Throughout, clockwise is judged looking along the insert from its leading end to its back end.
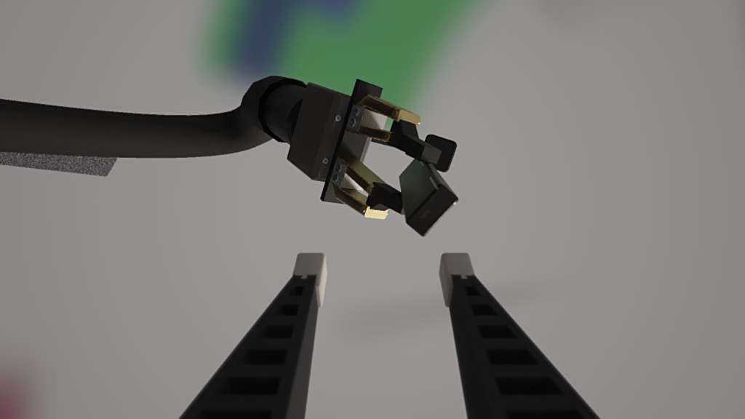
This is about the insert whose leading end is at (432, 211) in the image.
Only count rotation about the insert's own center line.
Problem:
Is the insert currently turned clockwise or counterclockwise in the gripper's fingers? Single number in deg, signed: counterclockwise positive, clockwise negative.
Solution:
-22

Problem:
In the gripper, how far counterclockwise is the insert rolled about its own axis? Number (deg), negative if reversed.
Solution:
-22
